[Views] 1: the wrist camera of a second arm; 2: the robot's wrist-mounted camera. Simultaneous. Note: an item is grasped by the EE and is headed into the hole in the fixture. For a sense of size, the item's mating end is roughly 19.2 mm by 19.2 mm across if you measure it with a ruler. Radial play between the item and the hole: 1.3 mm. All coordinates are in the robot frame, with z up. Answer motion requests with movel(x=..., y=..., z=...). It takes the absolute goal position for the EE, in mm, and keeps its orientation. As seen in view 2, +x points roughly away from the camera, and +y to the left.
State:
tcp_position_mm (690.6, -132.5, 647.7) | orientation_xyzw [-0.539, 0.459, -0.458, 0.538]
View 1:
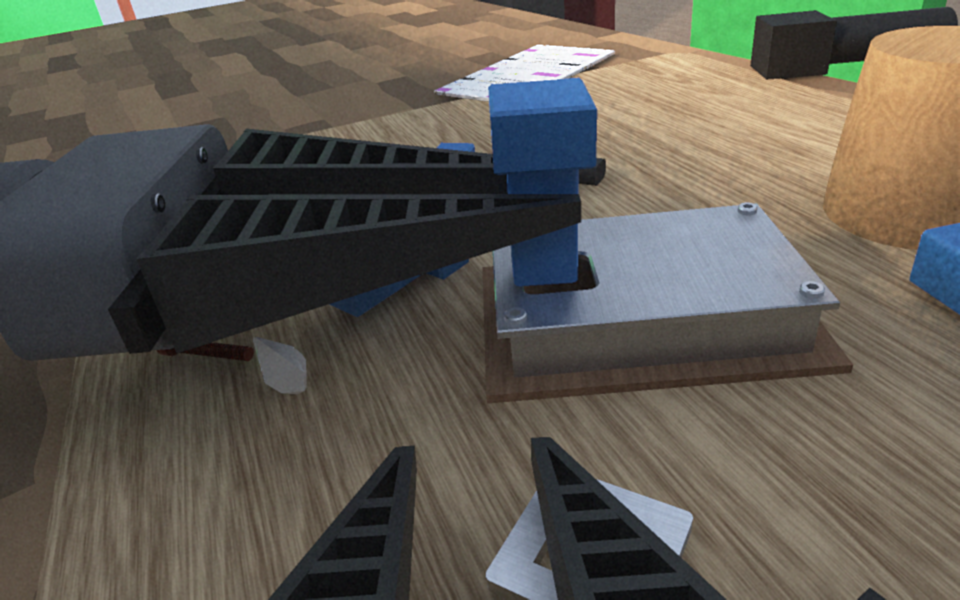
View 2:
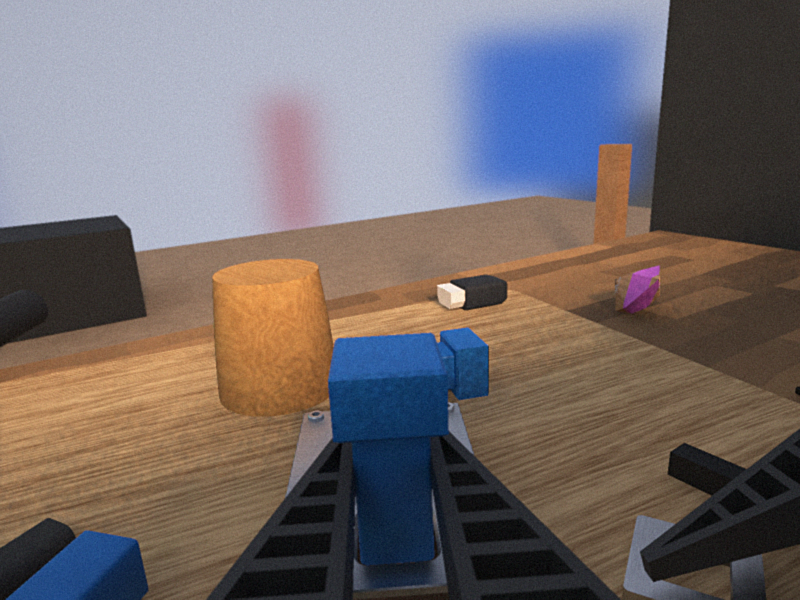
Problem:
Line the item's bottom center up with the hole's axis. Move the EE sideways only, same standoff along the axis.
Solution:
movel(x=694.9, y=-131.9, z=647.7)

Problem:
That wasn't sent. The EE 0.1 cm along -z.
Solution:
movel(x=690.6, y=-132.5, z=646.7)
